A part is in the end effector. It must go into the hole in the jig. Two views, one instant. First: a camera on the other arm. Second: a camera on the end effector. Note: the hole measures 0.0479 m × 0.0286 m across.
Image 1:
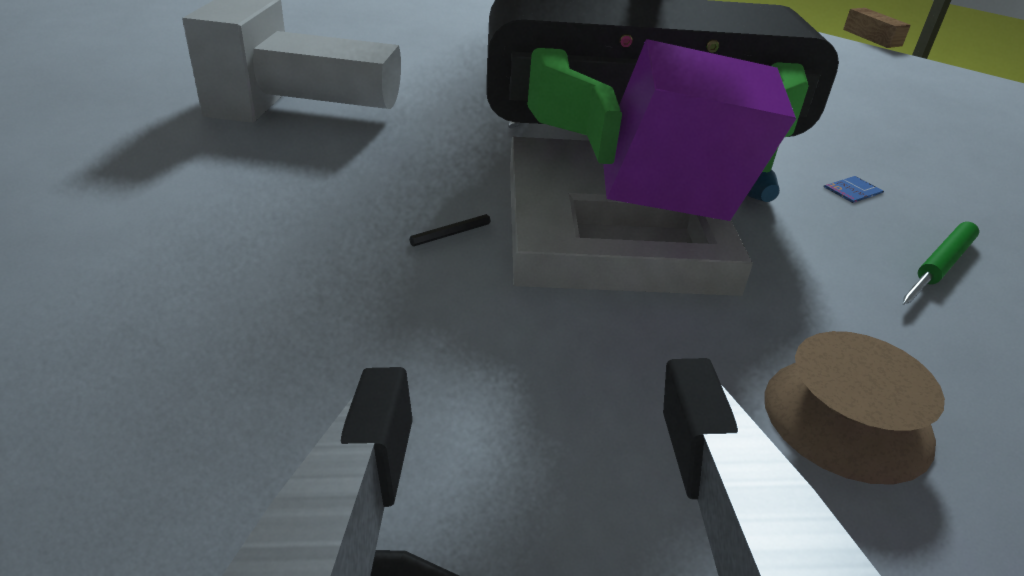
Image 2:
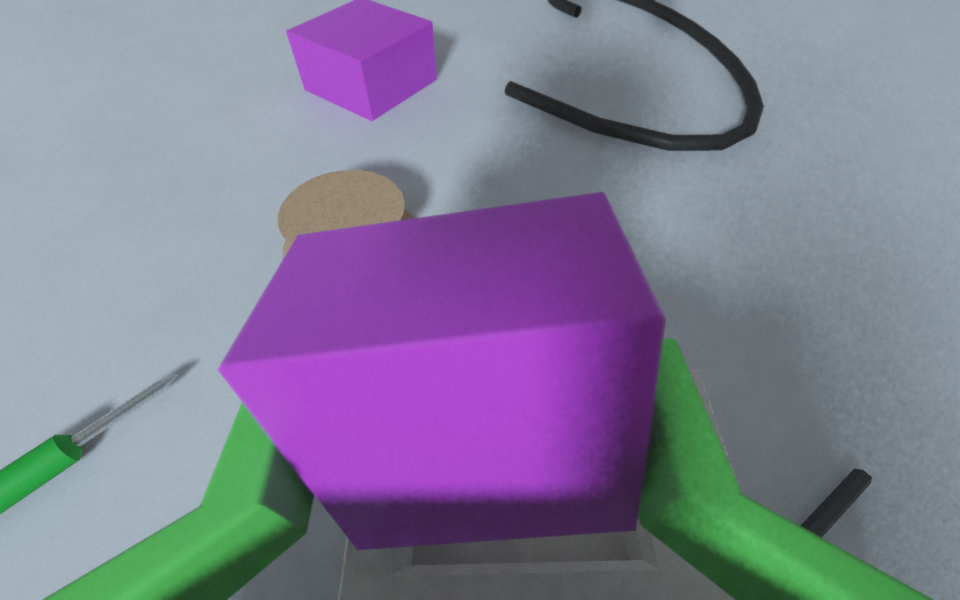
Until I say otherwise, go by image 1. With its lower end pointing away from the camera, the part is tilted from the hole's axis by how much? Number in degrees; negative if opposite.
+11

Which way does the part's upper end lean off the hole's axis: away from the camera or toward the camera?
toward

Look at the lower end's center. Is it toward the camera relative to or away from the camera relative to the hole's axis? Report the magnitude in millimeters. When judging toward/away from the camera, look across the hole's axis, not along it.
away, 1.8 mm

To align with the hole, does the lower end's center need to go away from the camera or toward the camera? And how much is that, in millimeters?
toward, 1.8 mm

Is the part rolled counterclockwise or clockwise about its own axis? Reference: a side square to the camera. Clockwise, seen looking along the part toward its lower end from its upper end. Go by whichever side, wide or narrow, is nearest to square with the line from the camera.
counterclockwise

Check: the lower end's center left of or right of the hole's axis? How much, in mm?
right, 6.3 mm

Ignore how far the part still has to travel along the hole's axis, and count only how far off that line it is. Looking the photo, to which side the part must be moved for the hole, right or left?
Left
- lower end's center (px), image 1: (664, 184)
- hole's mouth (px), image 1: (640, 217)
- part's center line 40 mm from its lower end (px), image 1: (710, 95)
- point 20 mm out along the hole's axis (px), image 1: (649, 170)
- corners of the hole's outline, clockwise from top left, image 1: (574, 195), (693, 201), (710, 240), (580, 234)
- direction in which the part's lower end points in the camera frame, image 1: [-0.22, 0.61, 0.76]
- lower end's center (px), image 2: (491, 466)
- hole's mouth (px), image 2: (520, 485)
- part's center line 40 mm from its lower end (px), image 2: (450, 307)
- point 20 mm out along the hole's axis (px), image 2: (528, 455)
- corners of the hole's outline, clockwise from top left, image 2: (413, 423), (617, 419), (646, 558), (403, 564)
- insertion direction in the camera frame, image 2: [0.00, 0.60, 0.80]
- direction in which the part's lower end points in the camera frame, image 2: [0.15, 0.76, 0.63]
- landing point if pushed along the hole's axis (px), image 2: (489, 486)
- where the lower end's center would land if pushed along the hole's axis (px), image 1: (657, 218)

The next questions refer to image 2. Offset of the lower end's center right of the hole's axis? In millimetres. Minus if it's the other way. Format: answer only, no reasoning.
-6.6

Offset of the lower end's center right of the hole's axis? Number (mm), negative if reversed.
-6.6
